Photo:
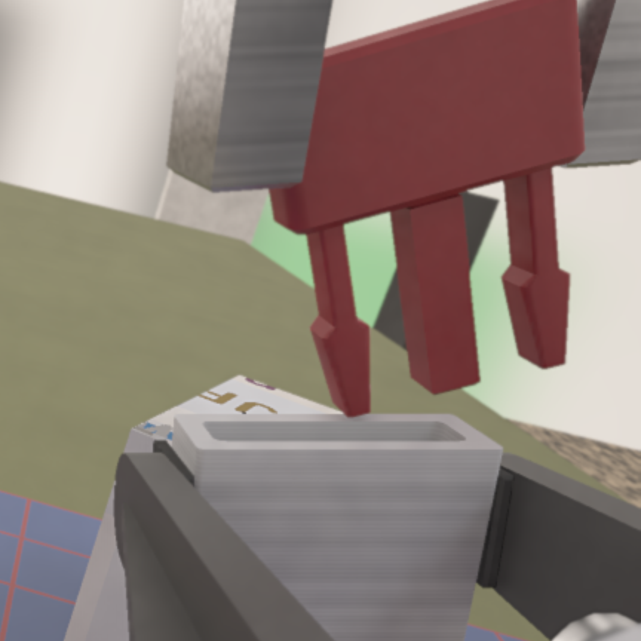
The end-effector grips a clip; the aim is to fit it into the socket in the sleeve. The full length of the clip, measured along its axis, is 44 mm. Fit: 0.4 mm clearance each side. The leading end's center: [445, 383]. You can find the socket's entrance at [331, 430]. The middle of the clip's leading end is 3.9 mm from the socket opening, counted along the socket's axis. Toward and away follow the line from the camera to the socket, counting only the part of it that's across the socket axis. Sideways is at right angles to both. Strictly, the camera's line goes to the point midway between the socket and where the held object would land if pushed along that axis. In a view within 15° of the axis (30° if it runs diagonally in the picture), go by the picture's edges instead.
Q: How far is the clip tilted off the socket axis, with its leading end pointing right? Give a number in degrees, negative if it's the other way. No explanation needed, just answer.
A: 13.8

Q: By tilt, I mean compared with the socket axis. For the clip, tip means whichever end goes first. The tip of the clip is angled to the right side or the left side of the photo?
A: It is angled to the right side.

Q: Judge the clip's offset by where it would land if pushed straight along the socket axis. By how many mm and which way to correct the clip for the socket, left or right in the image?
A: 12 mm left

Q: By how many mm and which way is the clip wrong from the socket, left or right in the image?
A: 12 mm right

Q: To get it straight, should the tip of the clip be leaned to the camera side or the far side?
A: Lean it 9.1° to the camera side.

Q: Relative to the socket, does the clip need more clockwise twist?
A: No.

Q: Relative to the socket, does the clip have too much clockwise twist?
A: Yes.

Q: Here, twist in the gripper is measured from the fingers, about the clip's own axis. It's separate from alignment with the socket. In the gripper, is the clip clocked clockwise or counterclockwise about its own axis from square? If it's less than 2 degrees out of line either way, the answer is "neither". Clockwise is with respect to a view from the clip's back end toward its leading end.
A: clockwise

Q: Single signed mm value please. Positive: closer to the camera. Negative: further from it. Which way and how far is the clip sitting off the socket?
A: -13

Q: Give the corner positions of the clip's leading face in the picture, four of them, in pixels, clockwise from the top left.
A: [330, 401], [539, 348], [568, 363], [348, 418]

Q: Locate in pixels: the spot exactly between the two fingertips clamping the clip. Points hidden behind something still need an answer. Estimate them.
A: [406, 168]

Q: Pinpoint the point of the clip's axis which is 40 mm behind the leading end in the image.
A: [408, 61]

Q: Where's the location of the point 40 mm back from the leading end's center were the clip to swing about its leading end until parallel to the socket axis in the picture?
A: [505, 46]

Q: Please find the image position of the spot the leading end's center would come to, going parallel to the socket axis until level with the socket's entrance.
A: [439, 412]
